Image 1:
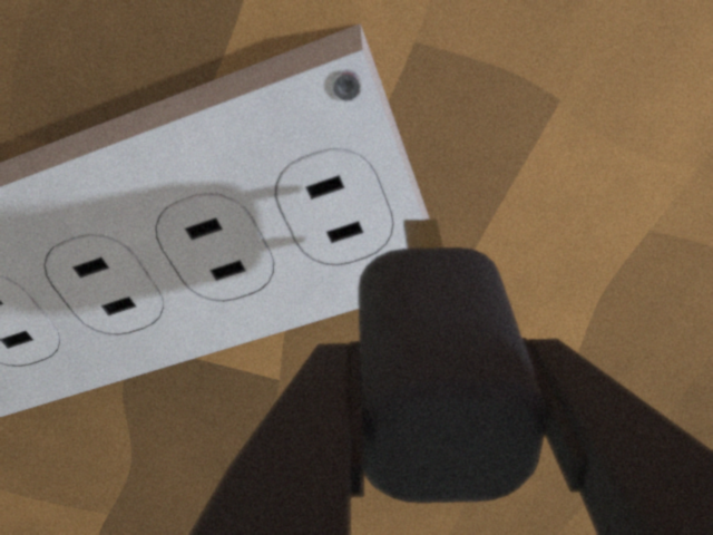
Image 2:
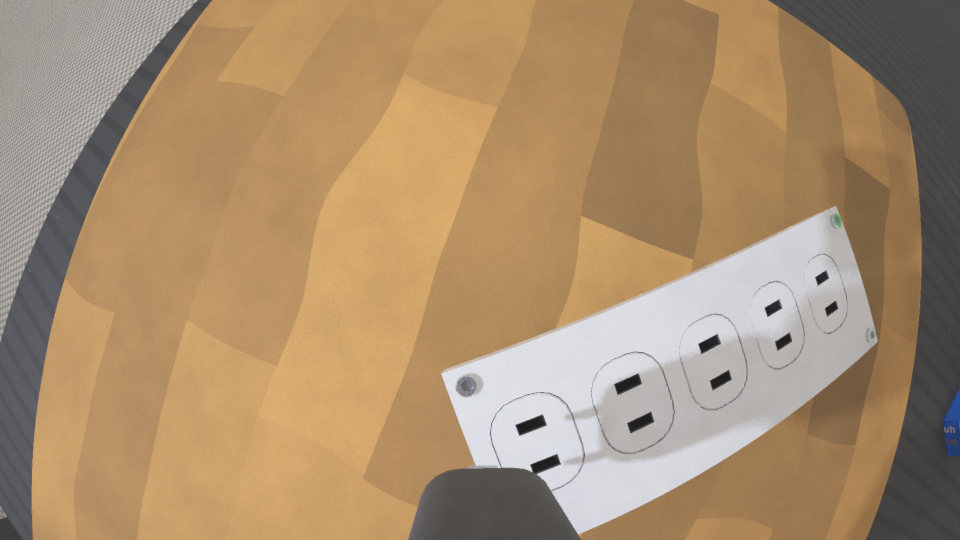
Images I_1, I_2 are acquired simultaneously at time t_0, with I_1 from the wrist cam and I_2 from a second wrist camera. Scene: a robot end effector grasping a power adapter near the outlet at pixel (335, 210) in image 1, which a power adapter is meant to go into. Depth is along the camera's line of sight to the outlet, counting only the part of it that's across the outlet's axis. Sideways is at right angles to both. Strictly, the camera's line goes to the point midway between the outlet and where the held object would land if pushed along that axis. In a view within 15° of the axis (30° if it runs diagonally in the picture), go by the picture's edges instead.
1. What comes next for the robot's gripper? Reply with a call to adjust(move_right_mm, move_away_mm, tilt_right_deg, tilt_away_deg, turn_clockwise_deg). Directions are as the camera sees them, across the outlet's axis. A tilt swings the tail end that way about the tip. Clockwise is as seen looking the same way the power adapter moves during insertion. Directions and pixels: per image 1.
adjust(-17.1, 3.9, 0, 0, -19)
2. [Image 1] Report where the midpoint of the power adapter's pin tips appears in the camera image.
[418, 249]
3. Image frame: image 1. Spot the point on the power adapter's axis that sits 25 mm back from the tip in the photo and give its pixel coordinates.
[432, 331]
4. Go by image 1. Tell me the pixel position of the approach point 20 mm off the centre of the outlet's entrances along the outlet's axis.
[334, 257]
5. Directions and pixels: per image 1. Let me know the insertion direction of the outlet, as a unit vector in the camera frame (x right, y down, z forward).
[-0.02, -0.56, 0.83]
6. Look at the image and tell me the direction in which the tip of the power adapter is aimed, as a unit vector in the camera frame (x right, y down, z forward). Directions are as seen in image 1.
[-0.02, -0.56, 0.83]
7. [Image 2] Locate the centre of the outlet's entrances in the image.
[538, 445]
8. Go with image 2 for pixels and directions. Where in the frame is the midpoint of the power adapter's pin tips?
[482, 494]
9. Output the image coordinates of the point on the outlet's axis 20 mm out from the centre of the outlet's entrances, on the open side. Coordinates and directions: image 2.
[552, 463]
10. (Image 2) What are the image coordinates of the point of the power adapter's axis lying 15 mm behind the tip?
[486, 520]
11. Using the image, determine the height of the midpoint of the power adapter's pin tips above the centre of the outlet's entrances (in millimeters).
25.6 mm
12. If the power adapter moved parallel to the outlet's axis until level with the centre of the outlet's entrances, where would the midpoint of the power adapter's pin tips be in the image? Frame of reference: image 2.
[479, 463]
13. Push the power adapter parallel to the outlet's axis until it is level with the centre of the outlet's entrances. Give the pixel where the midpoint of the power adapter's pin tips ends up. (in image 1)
[408, 189]
